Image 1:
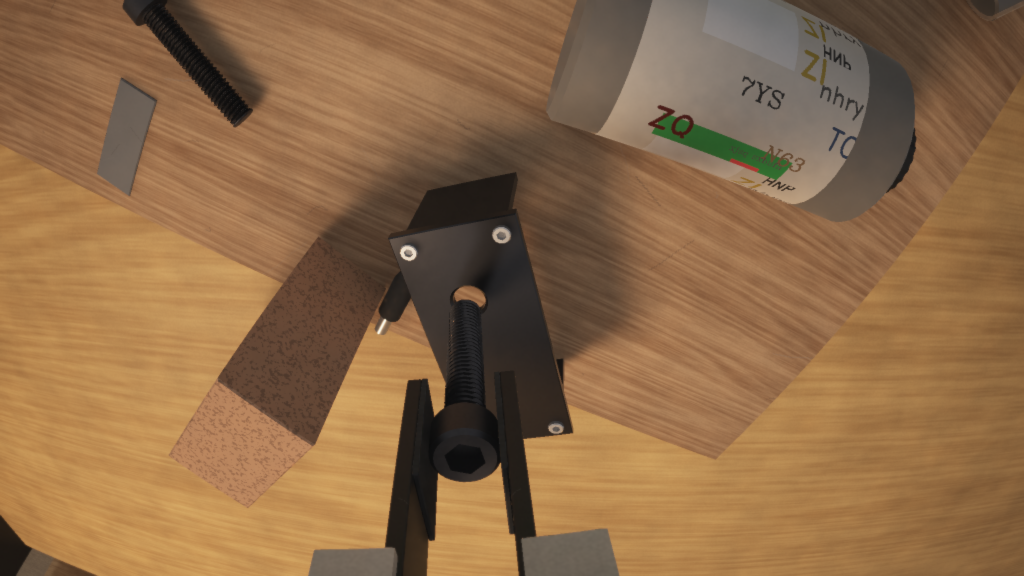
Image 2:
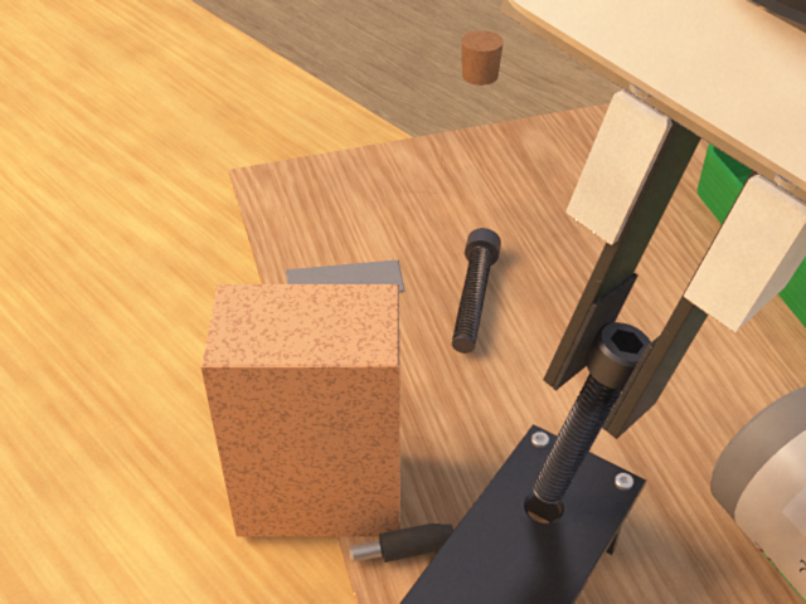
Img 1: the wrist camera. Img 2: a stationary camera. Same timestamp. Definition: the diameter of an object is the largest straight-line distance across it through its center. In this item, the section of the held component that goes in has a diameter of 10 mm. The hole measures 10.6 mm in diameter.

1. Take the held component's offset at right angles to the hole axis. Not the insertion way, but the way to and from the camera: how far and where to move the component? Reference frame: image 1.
1 mm farther from the camera
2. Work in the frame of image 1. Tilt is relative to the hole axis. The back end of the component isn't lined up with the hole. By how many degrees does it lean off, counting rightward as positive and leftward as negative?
+6°
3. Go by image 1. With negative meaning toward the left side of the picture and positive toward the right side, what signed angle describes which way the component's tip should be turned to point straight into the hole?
+6°
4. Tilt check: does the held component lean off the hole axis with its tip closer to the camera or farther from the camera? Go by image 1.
Farther
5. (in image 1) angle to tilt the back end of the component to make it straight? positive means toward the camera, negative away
-10°
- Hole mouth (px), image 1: (468, 301)
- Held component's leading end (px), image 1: (465, 312)
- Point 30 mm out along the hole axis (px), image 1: (453, 361)
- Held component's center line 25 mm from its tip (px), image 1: (465, 355)
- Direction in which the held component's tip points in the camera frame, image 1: [-0.07, -0.42, 0.90]
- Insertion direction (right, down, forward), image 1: [0.08, -0.54, 0.84]
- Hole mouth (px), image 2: (544, 506)
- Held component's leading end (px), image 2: (547, 491)
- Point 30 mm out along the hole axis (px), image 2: (554, 445)
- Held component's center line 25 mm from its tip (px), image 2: (574, 441)
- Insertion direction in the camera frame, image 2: [0.00, 0.73, 0.69]
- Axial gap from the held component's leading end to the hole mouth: 7 mm
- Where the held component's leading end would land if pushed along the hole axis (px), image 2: (545, 505)
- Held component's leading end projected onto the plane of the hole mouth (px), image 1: (468, 299)
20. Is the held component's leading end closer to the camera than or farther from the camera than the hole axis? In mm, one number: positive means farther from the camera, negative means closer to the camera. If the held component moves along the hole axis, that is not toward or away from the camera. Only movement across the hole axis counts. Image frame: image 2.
1
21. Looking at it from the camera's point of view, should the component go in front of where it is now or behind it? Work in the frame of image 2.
front
